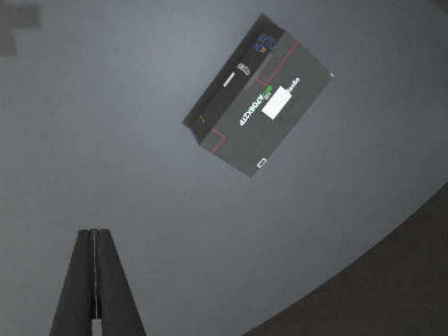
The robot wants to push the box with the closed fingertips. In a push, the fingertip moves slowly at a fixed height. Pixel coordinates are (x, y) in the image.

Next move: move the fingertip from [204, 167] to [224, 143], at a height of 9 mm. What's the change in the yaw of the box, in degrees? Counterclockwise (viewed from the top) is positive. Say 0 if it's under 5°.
0
